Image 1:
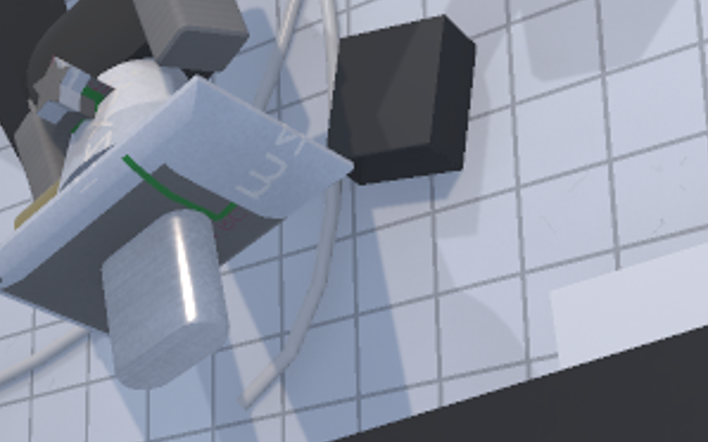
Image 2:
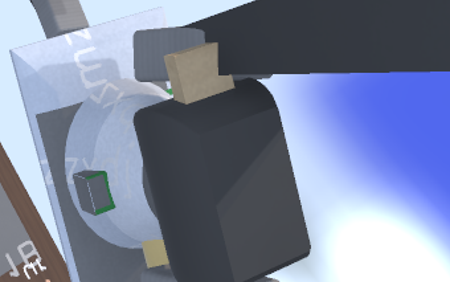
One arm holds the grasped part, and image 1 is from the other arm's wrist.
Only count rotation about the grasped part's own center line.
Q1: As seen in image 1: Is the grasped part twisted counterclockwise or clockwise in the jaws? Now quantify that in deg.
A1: clockwise, 14.2°
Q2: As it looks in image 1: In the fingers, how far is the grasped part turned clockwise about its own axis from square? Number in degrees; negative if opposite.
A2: 14.2
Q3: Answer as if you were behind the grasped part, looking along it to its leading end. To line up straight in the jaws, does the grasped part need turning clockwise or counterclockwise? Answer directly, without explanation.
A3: clockwise
